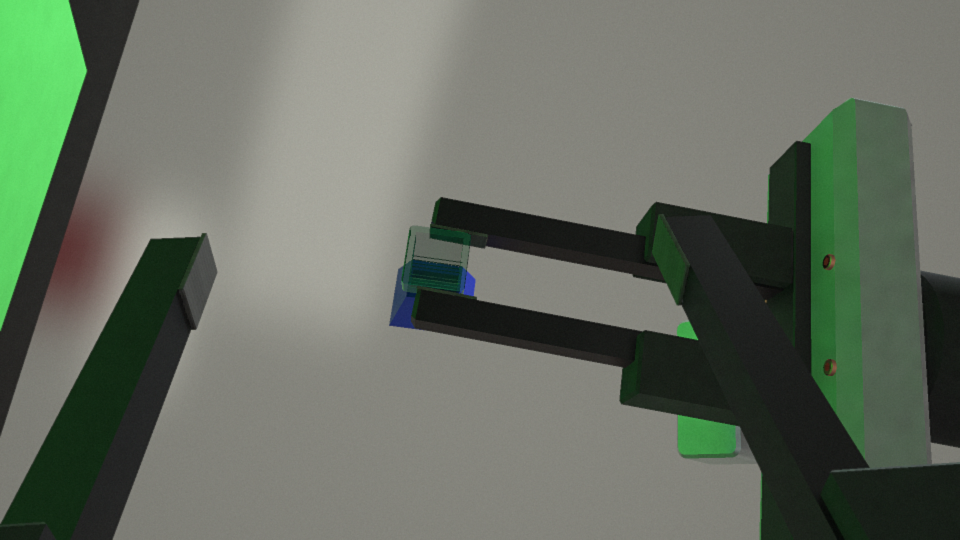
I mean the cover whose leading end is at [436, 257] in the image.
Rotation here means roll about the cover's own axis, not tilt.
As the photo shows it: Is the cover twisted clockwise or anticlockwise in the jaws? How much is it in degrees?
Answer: 3 degrees anticlockwise

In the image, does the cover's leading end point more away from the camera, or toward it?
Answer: Toward

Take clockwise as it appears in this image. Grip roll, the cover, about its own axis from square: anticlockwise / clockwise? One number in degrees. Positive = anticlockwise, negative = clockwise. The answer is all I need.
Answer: +3

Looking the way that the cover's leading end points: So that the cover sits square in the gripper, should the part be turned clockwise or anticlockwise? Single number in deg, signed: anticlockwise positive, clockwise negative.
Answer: +3
